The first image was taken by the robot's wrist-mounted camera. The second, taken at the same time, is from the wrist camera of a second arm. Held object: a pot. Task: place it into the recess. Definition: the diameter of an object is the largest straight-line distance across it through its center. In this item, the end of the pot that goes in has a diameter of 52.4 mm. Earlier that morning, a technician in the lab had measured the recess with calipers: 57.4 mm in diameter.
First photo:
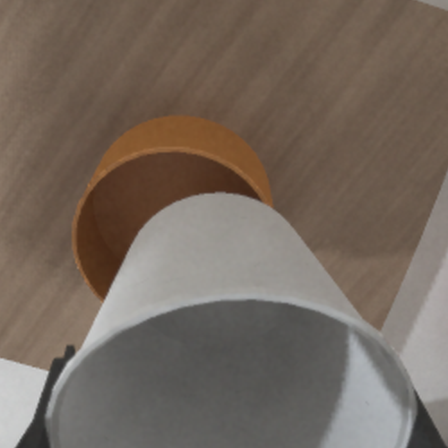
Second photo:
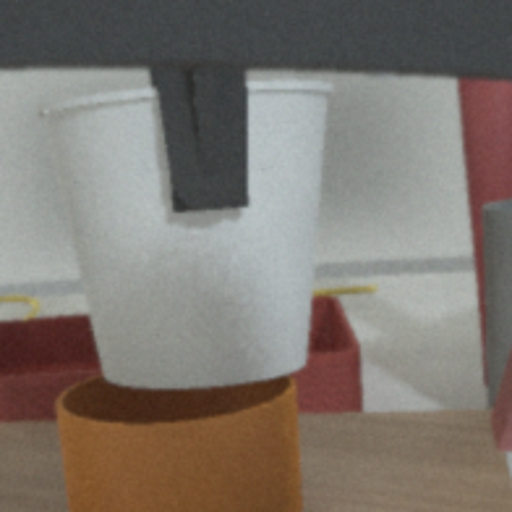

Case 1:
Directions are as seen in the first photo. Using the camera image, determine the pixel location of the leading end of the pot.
(216, 276)
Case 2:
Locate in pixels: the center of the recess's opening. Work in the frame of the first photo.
(174, 246)
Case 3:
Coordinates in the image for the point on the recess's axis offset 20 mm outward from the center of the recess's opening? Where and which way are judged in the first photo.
(168, 281)
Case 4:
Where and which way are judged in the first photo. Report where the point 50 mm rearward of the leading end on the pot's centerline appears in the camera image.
(227, 388)
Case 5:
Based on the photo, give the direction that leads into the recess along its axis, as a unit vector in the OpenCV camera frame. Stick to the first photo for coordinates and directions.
[0.06, -0.36, 0.93]
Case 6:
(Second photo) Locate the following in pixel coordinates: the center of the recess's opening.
(175, 389)
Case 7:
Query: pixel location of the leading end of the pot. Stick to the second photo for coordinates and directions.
(205, 367)
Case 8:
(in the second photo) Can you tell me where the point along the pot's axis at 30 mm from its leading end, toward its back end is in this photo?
(196, 251)
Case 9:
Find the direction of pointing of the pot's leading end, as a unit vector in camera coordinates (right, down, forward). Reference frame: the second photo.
[0.08, 0.97, 0.22]
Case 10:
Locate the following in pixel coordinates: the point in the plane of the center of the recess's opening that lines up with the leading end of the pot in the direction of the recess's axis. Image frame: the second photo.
(205, 374)
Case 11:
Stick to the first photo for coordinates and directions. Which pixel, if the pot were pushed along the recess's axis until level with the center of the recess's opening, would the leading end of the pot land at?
(216, 273)
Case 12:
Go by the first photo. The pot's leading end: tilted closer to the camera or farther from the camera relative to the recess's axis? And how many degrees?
Closer, 1°
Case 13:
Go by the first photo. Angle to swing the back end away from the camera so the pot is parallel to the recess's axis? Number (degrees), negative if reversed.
-1
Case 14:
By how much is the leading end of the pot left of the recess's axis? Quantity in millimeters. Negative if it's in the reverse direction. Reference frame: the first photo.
-12.9
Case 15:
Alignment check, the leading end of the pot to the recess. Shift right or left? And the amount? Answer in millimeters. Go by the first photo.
Left, 12.9 mm
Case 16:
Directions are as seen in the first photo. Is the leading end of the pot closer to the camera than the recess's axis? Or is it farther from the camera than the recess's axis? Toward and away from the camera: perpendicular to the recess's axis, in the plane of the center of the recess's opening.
Farther
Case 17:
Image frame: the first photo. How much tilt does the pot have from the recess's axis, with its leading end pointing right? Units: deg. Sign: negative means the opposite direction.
-4
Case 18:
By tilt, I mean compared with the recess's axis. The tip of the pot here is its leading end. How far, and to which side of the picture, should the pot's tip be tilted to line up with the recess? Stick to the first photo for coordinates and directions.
4° to the right
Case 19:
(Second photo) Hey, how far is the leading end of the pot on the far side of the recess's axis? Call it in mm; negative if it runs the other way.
+12.6
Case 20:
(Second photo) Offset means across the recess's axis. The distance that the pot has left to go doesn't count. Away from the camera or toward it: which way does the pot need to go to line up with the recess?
toward
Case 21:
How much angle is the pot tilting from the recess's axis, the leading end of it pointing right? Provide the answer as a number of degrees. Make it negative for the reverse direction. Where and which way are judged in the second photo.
-1
